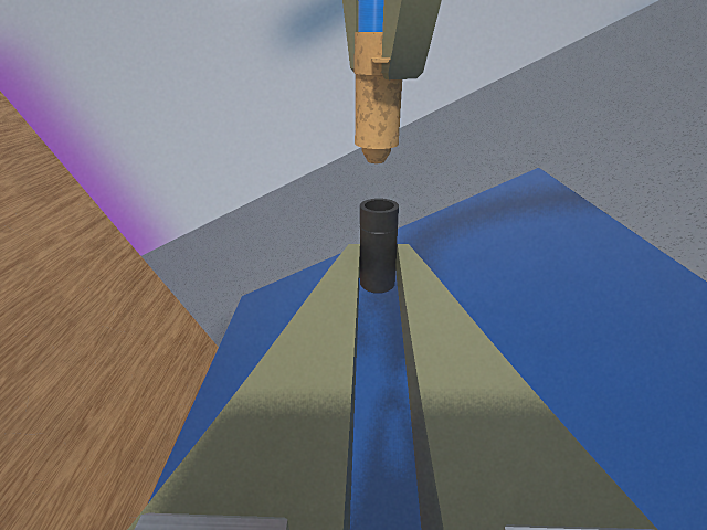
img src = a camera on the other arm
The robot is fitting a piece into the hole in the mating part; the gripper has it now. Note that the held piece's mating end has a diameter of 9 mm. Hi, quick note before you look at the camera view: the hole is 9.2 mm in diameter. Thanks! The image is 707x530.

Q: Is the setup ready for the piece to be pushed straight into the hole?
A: No. Shift the piece 1.3 mm to the right and 8.2 mm nearer to the camera. Then slide it straight in.
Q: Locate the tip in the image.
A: (376, 161)
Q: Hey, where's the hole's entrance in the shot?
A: (379, 205)
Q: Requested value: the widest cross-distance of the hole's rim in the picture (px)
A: 30 px
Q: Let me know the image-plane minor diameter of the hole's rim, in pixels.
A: 11 px
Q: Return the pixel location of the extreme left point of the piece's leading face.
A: (367, 161)
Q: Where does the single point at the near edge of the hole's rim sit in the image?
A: (379, 211)
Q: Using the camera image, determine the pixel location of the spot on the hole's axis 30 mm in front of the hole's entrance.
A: (381, 101)
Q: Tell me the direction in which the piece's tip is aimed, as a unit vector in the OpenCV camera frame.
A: [-0.01, 0.87, 0.49]
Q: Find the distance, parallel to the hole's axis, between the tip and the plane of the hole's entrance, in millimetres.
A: 11.3 mm
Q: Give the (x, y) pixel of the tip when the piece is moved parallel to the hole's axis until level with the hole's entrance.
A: (375, 195)
